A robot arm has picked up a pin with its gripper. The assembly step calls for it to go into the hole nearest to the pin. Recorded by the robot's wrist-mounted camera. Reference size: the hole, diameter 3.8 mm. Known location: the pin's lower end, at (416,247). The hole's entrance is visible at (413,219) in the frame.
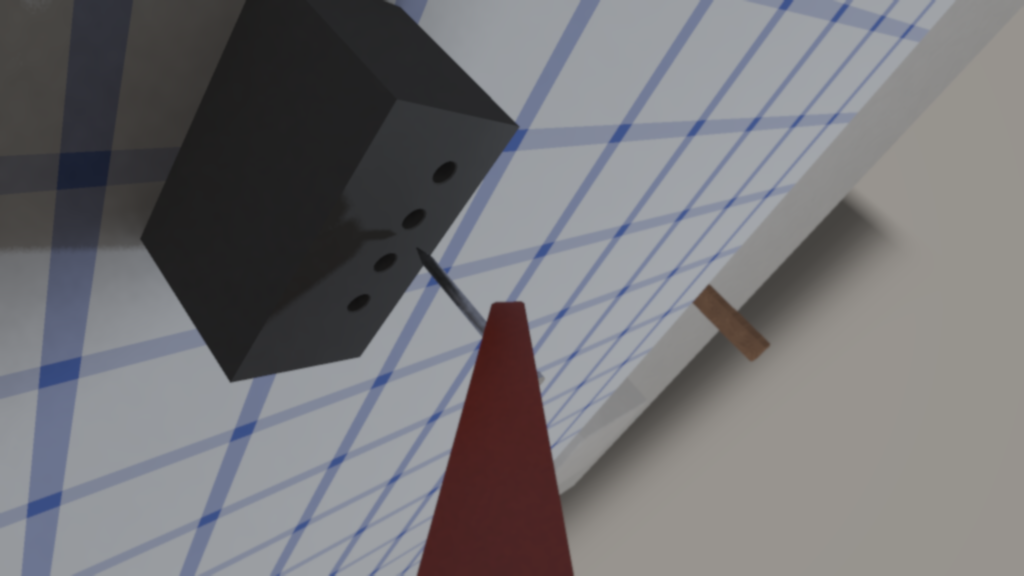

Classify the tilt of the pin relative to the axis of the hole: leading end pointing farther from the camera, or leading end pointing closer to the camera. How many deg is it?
0 deg
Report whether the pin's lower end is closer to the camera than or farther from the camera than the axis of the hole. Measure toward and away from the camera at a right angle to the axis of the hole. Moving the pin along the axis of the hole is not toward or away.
Farther
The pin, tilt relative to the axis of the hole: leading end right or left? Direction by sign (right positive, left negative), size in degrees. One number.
0
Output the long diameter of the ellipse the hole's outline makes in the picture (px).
27
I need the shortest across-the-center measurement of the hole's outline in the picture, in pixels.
14
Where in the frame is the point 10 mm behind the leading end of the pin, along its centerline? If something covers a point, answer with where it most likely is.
(458,297)
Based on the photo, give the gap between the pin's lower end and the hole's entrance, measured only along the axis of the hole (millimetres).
2.8
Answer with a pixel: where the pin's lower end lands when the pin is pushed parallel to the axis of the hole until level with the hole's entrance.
(405,234)
